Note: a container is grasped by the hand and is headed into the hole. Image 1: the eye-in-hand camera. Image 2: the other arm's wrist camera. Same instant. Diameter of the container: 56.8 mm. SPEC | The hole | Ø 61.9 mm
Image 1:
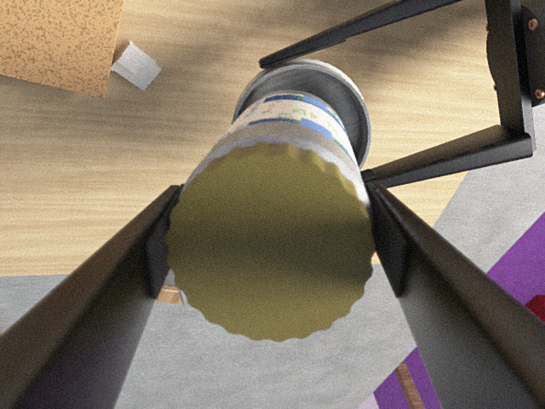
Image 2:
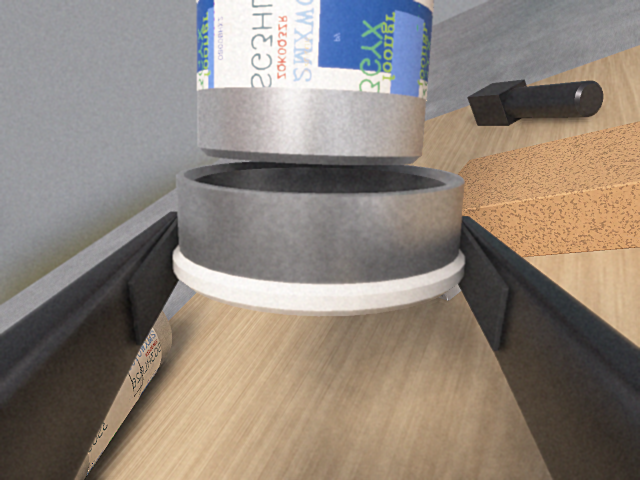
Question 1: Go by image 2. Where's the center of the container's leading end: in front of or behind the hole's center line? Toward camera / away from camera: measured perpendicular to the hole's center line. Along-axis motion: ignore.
behind
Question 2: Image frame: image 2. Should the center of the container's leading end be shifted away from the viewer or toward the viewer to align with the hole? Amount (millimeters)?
6.8 mm toward
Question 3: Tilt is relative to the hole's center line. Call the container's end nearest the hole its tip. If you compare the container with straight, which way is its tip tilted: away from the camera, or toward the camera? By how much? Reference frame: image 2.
Toward the camera, 2 degrees
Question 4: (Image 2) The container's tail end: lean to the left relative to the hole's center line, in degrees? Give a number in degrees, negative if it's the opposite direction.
-1
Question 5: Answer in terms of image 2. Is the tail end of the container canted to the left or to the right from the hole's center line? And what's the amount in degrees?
1 degree right
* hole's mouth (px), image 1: [300, 138]
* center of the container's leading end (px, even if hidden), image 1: [289, 148]
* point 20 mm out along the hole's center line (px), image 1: [301, 148]
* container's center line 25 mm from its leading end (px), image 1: [286, 162]
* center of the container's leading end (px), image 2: [310, 158]
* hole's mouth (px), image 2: [320, 172]
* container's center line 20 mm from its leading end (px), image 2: [313, 77]
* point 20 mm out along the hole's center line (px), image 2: [321, 89]
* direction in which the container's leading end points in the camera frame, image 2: [-0.04, 0.98, 0.20]
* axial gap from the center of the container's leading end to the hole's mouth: 3.0 mm
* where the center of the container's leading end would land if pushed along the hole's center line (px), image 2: [310, 169]
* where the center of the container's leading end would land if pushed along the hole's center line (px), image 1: [289, 147]
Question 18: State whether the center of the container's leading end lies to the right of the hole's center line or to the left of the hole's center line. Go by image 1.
left
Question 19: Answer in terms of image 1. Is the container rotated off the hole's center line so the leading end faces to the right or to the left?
right
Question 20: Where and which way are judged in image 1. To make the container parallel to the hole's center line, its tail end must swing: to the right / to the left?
right
